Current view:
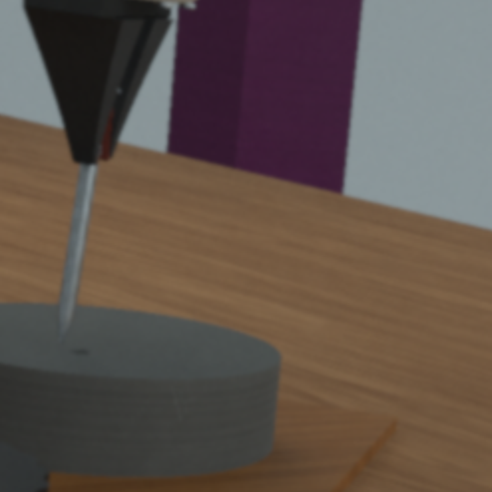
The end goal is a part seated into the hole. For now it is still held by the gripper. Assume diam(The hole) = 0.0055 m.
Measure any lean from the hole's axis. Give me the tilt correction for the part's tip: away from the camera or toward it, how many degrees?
Away from the camera, 16°

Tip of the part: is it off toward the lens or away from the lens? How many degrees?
Toward the lens, 16°

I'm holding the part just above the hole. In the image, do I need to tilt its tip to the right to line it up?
Yes

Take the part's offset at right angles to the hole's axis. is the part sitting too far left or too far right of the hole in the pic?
too far left
